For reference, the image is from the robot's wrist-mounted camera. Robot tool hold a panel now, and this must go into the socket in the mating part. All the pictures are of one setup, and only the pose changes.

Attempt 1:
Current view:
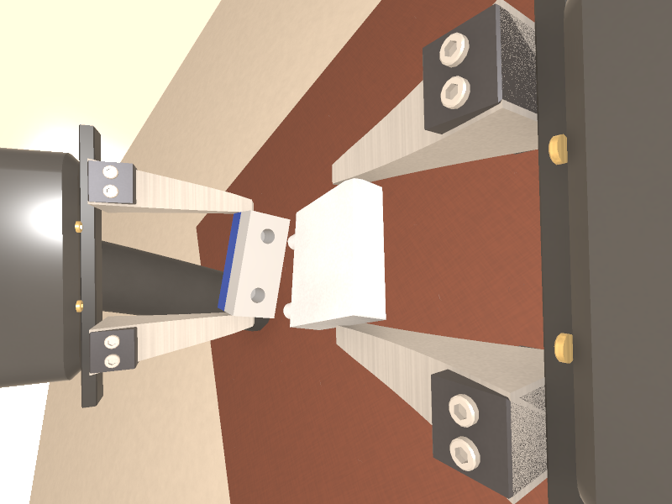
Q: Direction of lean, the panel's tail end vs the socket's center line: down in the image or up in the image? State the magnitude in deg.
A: 17° up
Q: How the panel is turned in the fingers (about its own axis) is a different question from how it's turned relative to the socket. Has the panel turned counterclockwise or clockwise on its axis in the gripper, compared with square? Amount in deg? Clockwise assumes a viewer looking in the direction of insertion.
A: 13° clockwise
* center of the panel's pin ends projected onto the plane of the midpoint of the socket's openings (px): [261, 270]
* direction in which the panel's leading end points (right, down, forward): [-0.59, 0.25, 0.77]

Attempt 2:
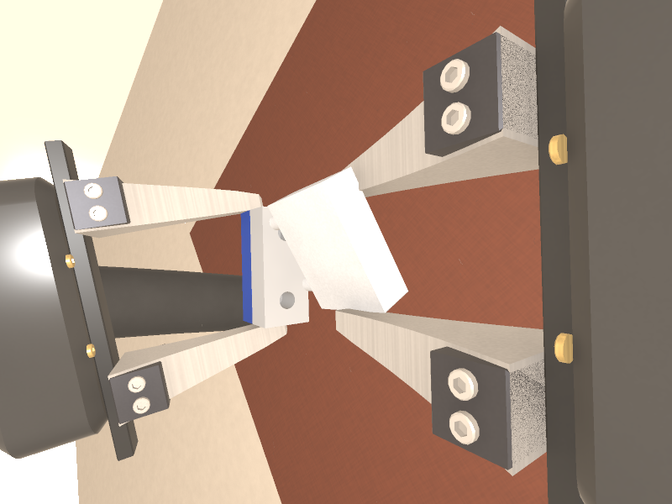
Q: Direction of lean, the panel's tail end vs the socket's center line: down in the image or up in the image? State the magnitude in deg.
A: 4° up
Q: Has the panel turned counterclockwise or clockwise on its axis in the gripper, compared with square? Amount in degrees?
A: 28° counterclockwise
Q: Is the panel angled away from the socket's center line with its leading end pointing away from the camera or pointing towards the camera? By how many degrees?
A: 0°
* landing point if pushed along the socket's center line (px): [286, 253]
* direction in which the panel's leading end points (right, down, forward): [-0.59, 0.09, 0.81]

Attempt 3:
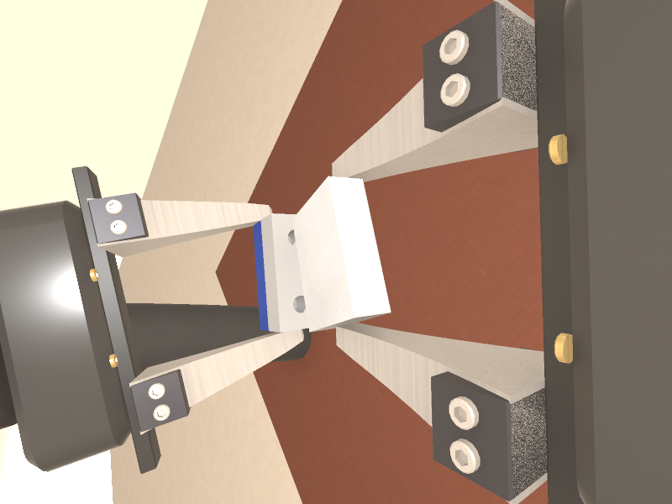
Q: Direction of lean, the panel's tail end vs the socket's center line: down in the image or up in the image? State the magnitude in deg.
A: 10° up
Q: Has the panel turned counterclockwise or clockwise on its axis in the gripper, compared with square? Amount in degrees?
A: 1° counterclockwise
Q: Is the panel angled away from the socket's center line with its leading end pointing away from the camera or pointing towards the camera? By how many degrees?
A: 4° away
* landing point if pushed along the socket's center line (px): [299, 280]
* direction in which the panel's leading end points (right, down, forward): [-0.42, 0.30, 0.86]

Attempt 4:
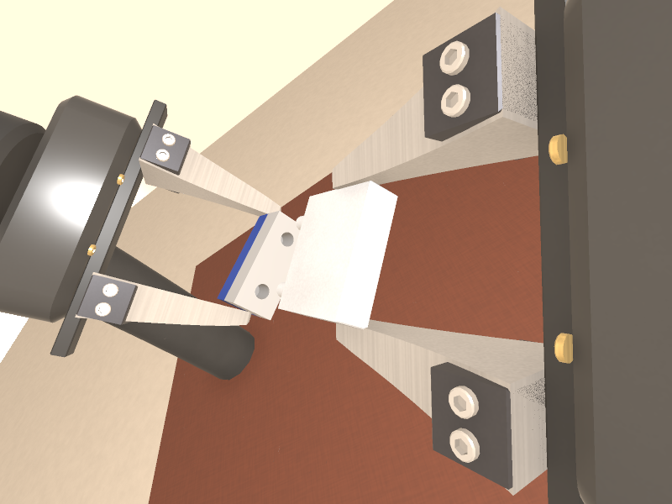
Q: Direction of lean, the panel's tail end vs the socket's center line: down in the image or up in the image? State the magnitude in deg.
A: 0°
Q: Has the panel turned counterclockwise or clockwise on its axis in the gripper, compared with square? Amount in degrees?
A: 19° clockwise
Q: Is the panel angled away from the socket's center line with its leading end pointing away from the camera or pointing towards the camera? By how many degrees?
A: 0°
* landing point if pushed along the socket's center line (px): [262, 256]
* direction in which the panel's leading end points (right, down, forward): [-0.58, 0.02, 0.81]

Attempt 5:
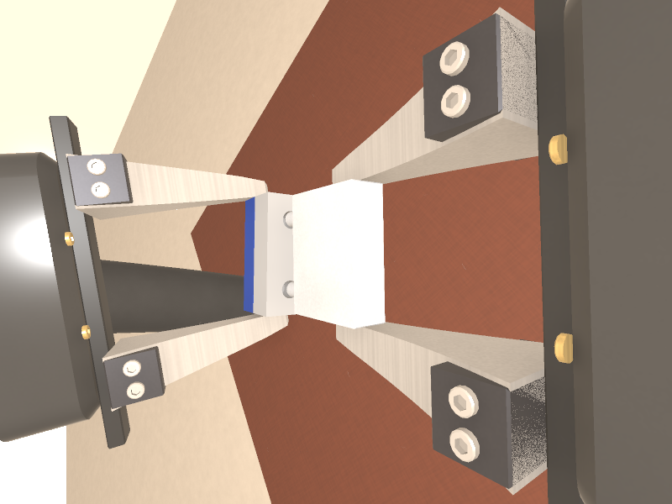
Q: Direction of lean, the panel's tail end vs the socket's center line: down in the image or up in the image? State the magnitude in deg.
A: 1° down
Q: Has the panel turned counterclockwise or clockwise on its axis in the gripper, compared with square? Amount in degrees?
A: 0°
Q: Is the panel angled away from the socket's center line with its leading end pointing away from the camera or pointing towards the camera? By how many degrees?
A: 0°
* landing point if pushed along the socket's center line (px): [291, 254]
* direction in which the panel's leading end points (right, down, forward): [-0.59, 0.01, 0.81]

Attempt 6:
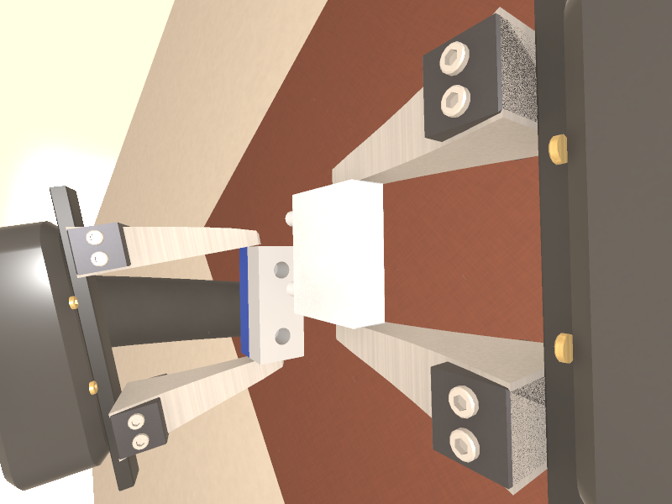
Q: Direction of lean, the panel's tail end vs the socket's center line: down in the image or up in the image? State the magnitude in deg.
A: 0°
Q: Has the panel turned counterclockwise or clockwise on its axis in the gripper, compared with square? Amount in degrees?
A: 0°
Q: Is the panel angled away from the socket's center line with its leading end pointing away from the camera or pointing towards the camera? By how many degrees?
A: 2° towards
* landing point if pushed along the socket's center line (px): [282, 253]
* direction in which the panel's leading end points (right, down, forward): [-0.59, 0.00, 0.81]
